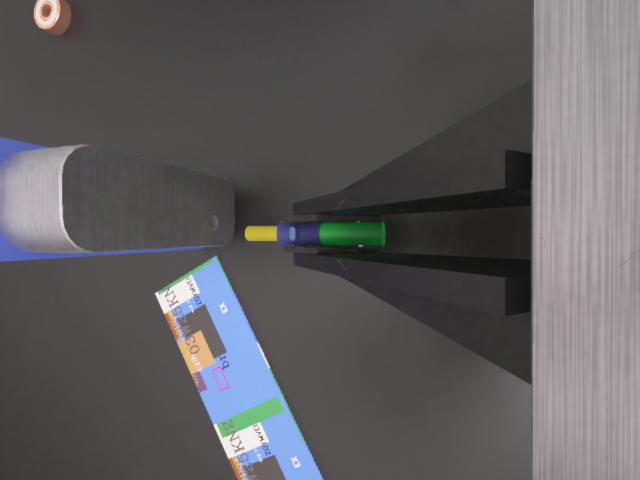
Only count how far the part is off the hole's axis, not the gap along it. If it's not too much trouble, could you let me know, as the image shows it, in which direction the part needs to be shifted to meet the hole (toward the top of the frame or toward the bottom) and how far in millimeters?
Toward the top of the frame, 3.7 mm
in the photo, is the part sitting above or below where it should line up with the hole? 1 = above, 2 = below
2
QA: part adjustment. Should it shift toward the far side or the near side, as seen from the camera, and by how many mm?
Near side, 4.6 mm
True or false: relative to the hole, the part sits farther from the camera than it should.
True
